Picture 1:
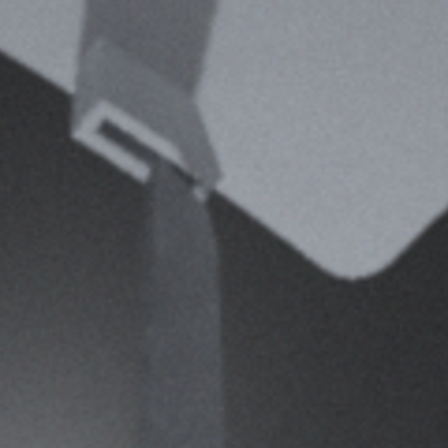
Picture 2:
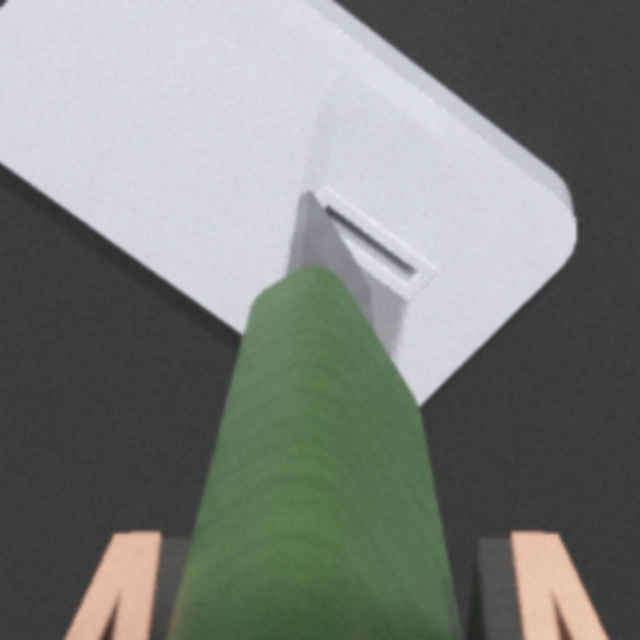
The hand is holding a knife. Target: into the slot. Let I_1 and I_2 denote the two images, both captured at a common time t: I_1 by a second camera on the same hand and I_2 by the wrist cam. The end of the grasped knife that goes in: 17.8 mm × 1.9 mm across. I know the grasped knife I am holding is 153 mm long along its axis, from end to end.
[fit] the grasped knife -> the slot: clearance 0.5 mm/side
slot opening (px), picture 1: (148, 155)
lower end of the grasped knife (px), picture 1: (182, 183)
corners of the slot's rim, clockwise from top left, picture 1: (105, 117), (200, 181), (189, 193), (94, 131)
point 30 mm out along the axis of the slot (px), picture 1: (160, 226)
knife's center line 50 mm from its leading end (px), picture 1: (183, 429)
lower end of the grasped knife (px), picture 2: (334, 231)
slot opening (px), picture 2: (367, 245)
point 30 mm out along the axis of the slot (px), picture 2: (355, 352)
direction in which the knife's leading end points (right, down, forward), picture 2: [0.00, -0.05, 1.00]
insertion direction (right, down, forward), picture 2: [0.08, -0.35, 0.93]
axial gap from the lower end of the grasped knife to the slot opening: 2.9 mm
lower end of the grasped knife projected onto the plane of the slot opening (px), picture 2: (336, 222)
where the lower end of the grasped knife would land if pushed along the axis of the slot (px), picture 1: (181, 177)
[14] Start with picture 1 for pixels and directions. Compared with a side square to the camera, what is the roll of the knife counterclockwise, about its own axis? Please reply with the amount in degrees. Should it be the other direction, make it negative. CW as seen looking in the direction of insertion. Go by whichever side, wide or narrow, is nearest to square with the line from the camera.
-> 32
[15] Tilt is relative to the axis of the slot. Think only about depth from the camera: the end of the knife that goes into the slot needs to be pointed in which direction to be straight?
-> Away from the camera
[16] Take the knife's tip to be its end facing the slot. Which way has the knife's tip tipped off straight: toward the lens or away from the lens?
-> Toward the lens, by 17°.
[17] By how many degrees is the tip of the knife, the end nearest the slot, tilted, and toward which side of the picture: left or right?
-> 7° to the right
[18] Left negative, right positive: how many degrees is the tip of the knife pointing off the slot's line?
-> 7°
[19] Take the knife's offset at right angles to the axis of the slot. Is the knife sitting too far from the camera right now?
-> Yes
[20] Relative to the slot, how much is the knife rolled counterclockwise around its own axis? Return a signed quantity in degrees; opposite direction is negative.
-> -19
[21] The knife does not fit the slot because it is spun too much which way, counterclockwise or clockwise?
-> clockwise
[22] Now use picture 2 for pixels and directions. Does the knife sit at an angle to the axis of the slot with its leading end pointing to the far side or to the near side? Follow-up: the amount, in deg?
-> far side, 18°
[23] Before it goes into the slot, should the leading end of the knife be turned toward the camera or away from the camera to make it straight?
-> toward
